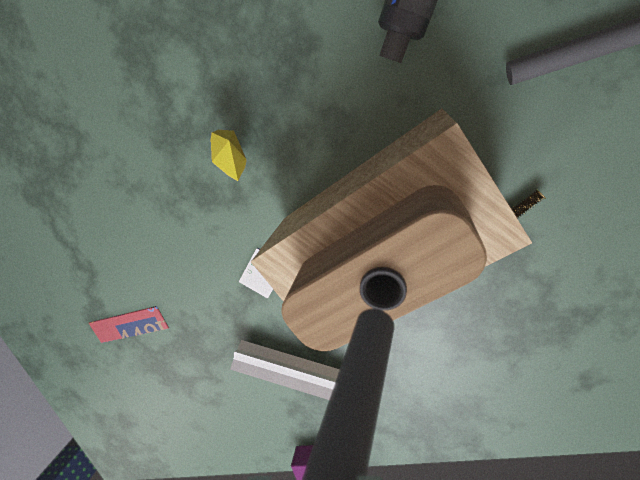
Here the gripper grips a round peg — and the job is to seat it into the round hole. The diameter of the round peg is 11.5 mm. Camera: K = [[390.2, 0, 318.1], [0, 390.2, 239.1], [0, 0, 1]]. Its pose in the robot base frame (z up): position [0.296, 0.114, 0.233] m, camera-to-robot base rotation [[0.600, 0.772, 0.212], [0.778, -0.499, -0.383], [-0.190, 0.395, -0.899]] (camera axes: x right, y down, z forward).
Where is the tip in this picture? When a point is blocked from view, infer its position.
x=375, y=324

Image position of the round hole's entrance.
x=382, y=291

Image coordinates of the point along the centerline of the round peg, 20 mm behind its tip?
x=363, y=370

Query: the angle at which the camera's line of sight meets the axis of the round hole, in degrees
31

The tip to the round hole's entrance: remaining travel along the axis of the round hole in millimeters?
33 mm

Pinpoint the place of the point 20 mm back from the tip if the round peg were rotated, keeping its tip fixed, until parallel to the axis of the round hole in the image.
x=370, y=370

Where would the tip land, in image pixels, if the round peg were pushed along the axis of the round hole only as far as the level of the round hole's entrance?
x=380, y=273

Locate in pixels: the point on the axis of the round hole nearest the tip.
x=378, y=346

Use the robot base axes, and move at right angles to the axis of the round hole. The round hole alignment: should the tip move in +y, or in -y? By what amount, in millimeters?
4 mm -y

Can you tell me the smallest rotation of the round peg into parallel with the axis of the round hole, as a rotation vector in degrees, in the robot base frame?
[-5, 3, 0]

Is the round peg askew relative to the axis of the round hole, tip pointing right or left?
right

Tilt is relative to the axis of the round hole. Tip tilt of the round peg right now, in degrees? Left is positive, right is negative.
-6°

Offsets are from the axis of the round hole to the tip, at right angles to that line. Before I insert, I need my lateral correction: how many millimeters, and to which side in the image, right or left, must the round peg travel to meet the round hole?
1 mm, right

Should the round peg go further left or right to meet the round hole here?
right

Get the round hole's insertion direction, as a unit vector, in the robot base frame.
[0.00, 0.00, -1.00]

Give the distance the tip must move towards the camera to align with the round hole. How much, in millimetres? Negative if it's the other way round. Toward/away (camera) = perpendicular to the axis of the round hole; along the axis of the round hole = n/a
-8

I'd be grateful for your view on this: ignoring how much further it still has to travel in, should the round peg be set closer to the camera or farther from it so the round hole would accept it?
farther

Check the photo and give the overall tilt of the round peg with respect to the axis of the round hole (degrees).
6
